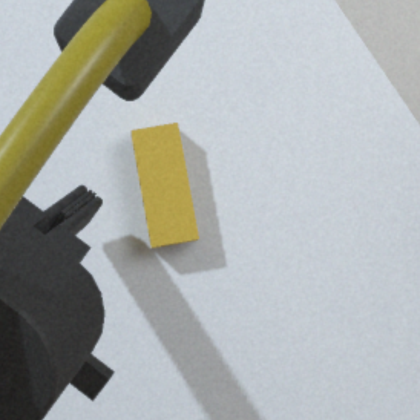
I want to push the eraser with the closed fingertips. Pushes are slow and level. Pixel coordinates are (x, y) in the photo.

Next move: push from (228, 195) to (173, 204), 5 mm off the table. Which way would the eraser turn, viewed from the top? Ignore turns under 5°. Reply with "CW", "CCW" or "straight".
CW
